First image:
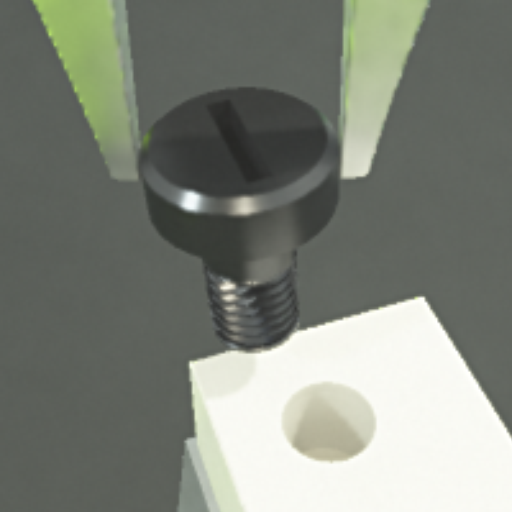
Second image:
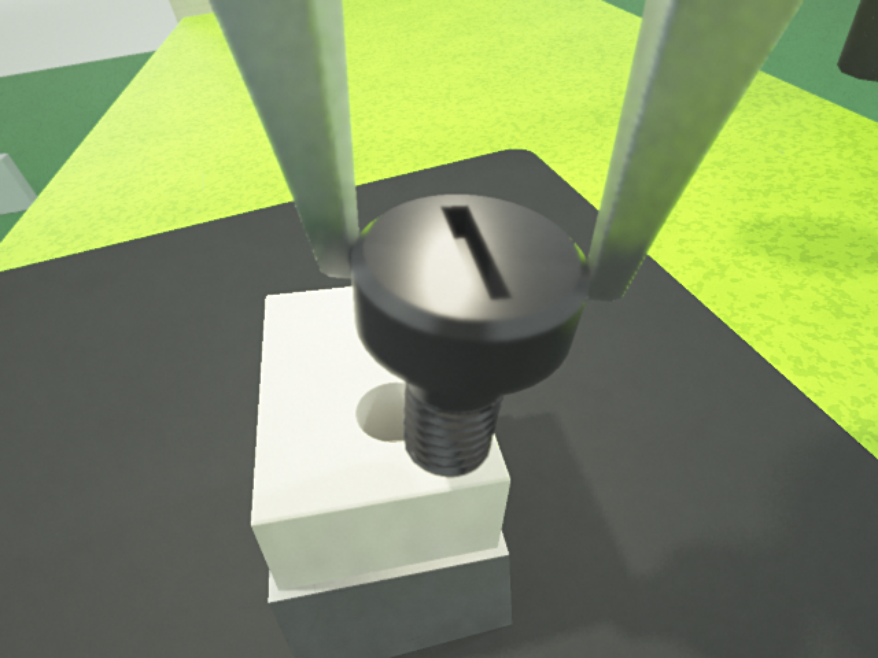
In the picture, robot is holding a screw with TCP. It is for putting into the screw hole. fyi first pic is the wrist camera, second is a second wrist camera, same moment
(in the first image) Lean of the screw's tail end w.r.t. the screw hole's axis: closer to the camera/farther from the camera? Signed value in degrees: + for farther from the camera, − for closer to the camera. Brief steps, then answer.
If it were straight, the screw would be seen about 40° from end-on
It's seen about 42° from end-on
Its tail end leans 42 - 40 = 2° farther from the camera, so its tip points closer to the camera
So: 2

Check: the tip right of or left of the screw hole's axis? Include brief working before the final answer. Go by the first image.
Tip at (255,321), screw hole at (328,420)
Gap along the axis ≈ 10.3 mm
Pushed straight in, it lands at (256,357)
Its miss has a component of 72.9 px left
Scale that way ≈ 5.57 px/mm
Offset = 72.9 / 5.57 = 13.1 mm
So: left

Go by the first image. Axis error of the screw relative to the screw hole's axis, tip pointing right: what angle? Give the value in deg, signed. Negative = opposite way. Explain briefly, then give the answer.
Tip at (255,321)
30 mm back along its center line: (243,194)
If it were straight, that would be at (252,196)
The difference has a component of 9.9 px left
At about 6.32 px/mm, that's 9.9 / 6.32 = 1.6 mm
Its tail end leans asin(1.6 / 30) = 3° that way, so its tip points right
So: 3

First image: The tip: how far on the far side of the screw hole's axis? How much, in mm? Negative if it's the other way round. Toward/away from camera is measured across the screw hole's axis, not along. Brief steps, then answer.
The first image: tip at (255,321), screw hole at (328,420)
The second image: tip at (447,440), screw hole at (394,410)
Let g be the gap along the axis, d the offset away from the first image's camera, and s the offset to the right in the first image
s ≈ -13.1 mm
In the first image it looks 16.3 mm out along the axis: 0.57 g + 0.82 d + 0.05 s = 16.3
In the second image it looks -6.0 mm out along the axis: 0.65 g - 0.73 d + 0.2 s = -6.0
Solving: g = 10.1 mm, d = 13.6 mm
So: 13.6
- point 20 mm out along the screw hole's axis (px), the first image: (332,347)
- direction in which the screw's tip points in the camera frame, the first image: [0.05, 0.76, 0.64]
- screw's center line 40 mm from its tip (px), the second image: (471,254)
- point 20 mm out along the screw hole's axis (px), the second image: (390,341)
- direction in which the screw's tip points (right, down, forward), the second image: [-0.07, 0.73, 0.68]
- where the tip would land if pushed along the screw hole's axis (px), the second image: (445,474)

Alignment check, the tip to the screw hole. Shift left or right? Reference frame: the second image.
left

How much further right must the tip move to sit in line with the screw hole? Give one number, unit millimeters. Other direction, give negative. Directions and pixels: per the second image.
-10.1
